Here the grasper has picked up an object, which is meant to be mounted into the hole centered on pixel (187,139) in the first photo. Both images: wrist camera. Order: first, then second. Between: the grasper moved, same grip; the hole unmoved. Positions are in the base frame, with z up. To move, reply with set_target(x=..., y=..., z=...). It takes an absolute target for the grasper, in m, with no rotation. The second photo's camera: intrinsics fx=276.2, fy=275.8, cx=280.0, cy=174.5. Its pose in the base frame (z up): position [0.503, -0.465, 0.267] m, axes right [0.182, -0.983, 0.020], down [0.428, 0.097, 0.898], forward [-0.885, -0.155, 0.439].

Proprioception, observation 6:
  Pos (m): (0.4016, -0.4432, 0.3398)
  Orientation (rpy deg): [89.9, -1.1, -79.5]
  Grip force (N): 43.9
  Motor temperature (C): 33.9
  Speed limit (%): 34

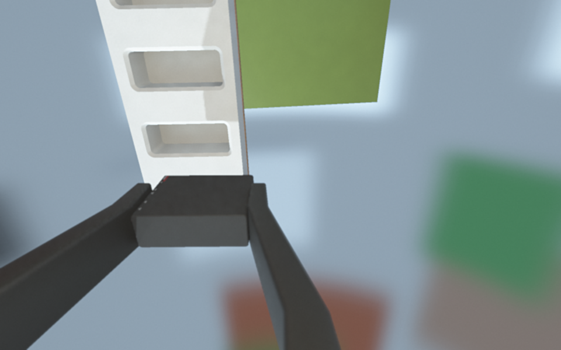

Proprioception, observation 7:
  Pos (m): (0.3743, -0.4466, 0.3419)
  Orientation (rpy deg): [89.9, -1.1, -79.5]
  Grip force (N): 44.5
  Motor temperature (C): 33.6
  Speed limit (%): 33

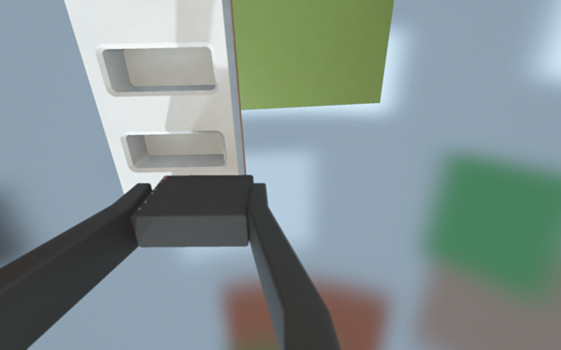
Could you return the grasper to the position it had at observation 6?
set_target(x=0.4016, y=-0.4432, z=0.3398)
